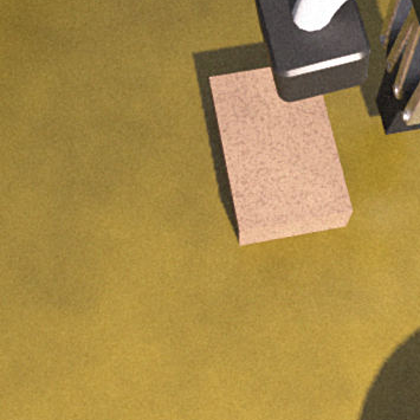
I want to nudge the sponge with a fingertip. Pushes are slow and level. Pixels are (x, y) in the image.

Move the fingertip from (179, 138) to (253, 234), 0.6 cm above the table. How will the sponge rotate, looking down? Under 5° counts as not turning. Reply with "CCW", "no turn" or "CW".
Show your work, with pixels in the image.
In the image, it goes mostly down.
The center of mass is at (277, 151). Projected to the push's height, it's at (276, 156).
The push's line passes left of the center of mass.
Pushing down, left of the center of mass, turns it counterclockwise.
Answer: CCW
